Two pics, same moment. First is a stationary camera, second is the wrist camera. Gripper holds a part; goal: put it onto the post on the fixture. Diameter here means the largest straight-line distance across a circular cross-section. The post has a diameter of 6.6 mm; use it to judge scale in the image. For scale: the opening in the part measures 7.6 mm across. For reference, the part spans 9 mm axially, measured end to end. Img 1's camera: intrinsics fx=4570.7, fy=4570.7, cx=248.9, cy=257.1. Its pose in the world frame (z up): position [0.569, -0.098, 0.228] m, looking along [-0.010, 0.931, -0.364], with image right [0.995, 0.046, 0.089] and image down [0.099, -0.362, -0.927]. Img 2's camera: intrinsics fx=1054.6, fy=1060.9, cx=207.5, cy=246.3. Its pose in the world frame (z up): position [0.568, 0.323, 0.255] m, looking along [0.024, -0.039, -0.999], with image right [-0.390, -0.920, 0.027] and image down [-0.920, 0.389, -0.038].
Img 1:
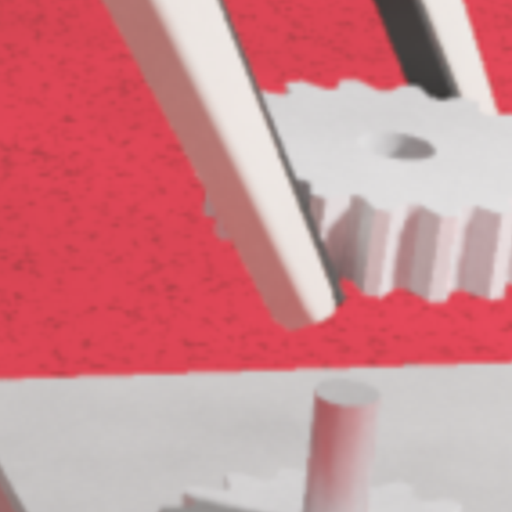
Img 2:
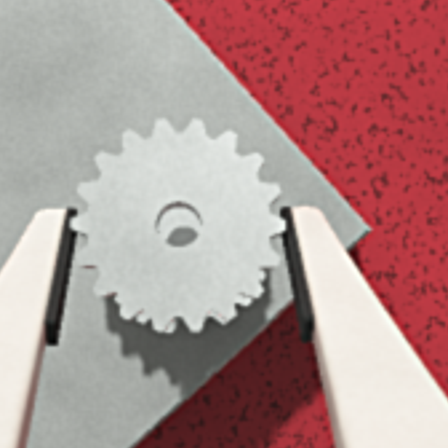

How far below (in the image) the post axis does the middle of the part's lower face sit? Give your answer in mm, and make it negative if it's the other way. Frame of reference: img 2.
-1.8

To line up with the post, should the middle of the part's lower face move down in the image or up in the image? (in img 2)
Down

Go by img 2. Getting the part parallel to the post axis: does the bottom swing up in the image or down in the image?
Up

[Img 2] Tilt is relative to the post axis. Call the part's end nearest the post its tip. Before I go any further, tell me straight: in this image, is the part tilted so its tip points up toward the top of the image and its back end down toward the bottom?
No

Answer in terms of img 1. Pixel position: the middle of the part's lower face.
(385, 228)

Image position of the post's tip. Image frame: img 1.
(347, 392)

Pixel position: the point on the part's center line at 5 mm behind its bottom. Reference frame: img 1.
(392, 181)

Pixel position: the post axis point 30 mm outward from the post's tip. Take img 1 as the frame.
(377, 107)

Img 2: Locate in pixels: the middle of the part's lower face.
(179, 228)

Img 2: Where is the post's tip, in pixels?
(184, 243)

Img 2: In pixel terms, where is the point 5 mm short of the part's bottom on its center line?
(179, 226)

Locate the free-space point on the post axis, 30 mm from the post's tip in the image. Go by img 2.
(184, 235)

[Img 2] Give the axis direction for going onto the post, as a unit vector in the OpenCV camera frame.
[-0.03, 0.04, 1.00]

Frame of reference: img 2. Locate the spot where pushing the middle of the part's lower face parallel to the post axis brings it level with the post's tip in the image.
(179, 233)

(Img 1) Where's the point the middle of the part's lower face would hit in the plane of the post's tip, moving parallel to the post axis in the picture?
(368, 393)
